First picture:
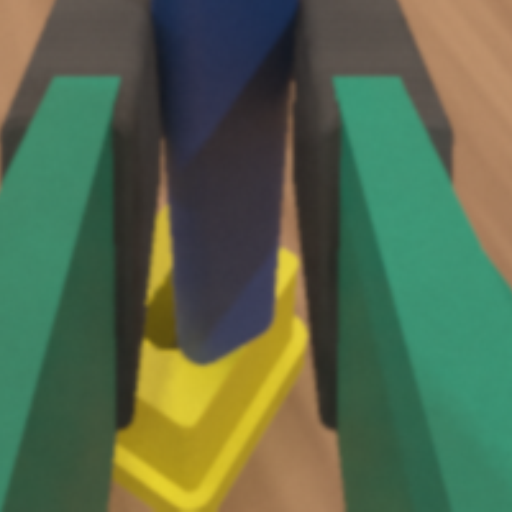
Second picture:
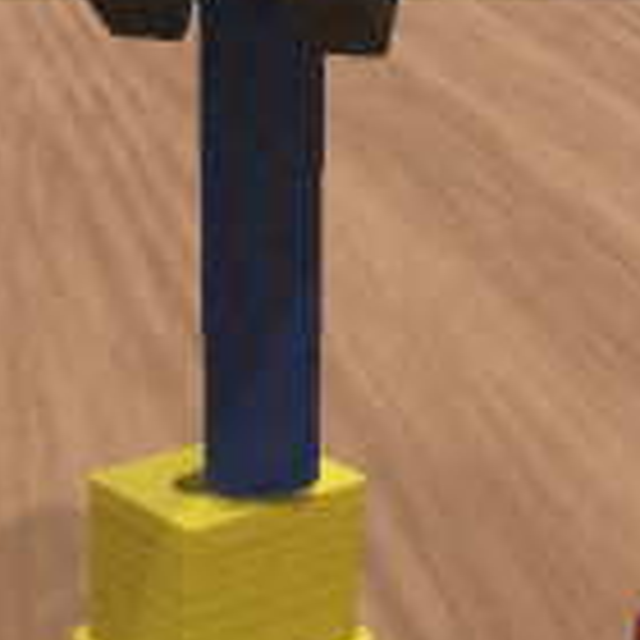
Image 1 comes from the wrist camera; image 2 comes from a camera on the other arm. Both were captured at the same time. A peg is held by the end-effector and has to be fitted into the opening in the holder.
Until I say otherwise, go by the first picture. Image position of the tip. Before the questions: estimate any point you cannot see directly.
(226, 327)
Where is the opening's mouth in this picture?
(184, 300)
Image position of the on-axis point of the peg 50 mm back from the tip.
(226, 141)
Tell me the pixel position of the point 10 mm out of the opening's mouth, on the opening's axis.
(183, 261)
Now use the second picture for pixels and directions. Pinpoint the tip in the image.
(261, 484)
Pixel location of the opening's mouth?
(227, 476)
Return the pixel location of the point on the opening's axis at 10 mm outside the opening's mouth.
(230, 394)
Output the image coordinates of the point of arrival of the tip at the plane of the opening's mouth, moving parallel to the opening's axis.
(261, 497)
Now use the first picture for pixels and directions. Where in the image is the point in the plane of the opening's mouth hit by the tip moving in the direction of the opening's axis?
(226, 333)
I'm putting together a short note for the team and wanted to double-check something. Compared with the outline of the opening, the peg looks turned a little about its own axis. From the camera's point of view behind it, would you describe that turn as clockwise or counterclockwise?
Clockwise
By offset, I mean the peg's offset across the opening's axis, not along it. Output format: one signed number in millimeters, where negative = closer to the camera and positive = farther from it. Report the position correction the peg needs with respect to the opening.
4
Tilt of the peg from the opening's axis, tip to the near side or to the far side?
Far side
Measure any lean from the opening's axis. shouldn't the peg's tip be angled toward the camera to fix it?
yes
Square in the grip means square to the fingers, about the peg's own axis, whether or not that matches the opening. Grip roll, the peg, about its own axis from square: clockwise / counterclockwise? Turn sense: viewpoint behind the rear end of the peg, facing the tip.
Counterclockwise
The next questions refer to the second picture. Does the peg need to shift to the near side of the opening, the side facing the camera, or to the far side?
far
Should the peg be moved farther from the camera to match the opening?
Yes
